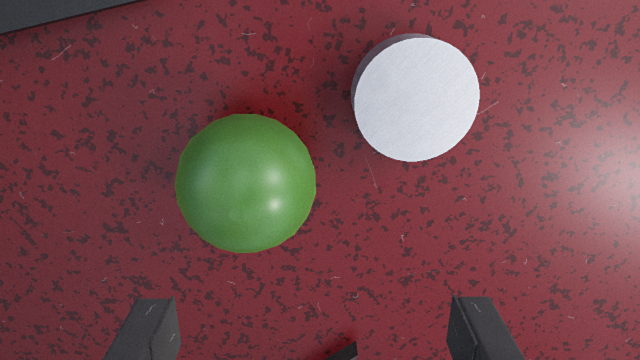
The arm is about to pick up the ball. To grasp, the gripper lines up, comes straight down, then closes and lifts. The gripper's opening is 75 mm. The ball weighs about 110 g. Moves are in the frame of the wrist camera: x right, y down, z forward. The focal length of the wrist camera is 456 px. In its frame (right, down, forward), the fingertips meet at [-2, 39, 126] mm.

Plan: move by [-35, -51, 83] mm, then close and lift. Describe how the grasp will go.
It slips out of the fingers as they lift.

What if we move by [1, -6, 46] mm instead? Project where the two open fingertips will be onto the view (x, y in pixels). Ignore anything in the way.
[218, 267] and [416, 266]

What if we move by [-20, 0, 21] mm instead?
[135, 300] and [368, 298]
